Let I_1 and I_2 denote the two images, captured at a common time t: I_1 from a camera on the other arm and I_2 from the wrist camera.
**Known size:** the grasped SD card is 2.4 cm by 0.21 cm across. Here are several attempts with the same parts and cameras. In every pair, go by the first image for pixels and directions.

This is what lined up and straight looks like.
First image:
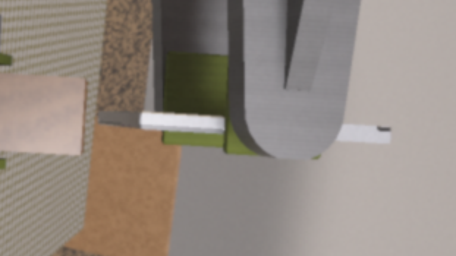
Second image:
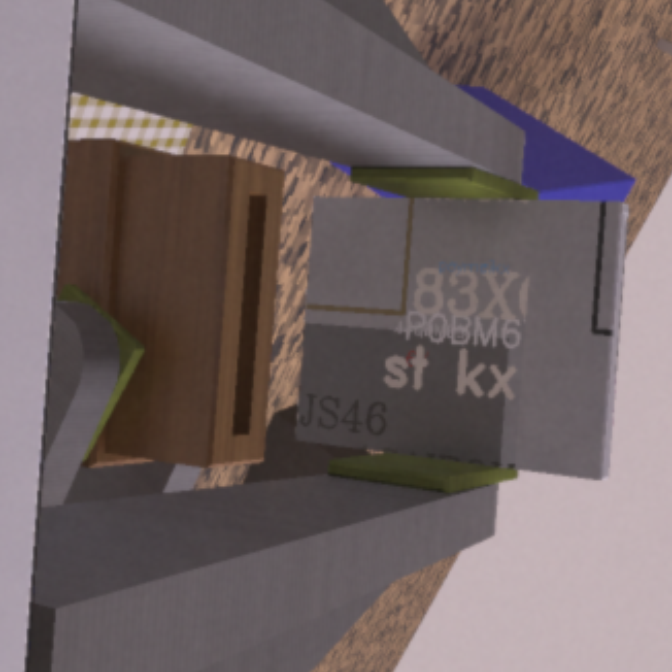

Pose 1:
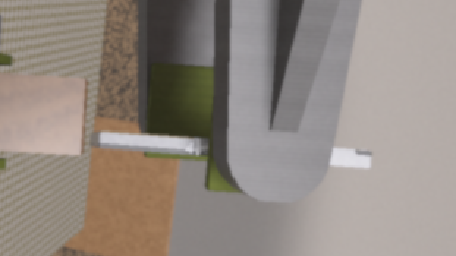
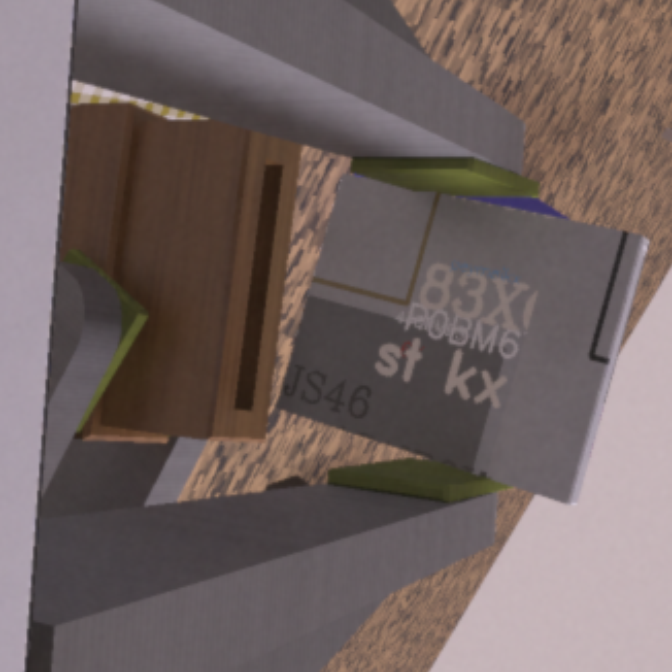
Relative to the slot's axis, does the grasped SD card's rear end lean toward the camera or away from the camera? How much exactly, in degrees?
toward, 9°
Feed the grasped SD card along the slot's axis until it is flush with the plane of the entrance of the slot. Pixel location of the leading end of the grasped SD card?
[62, 137]

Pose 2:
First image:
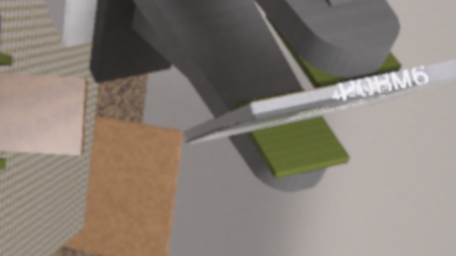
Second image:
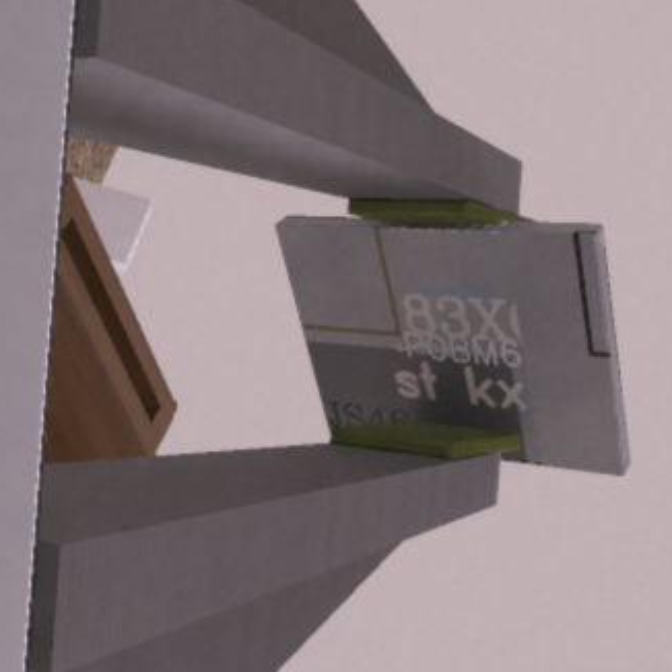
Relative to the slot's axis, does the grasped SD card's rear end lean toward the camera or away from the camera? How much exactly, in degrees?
away, 4°
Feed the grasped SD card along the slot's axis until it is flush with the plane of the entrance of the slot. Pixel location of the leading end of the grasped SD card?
[65, 116]
